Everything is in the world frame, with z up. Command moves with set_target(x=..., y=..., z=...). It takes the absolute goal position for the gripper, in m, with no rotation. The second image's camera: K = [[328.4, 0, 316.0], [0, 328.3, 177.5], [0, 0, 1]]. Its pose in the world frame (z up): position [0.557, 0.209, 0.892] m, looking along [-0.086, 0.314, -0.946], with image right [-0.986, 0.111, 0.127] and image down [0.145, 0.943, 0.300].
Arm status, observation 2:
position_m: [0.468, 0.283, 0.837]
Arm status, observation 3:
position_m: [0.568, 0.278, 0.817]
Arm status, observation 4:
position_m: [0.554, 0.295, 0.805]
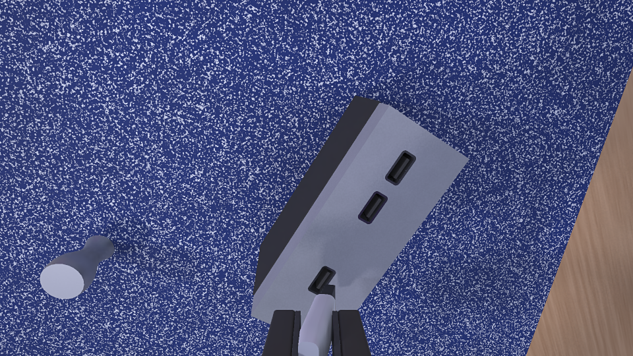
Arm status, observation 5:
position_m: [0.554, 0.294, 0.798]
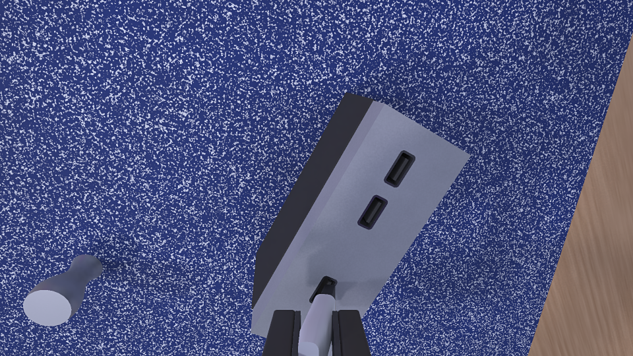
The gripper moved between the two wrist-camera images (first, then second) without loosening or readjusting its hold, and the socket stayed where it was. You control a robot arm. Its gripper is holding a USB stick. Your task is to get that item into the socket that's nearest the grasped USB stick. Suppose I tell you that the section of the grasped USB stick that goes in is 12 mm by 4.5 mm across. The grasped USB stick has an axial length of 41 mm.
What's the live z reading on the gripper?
0.798
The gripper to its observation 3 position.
set_target(x=0.568, y=0.278, z=0.817)
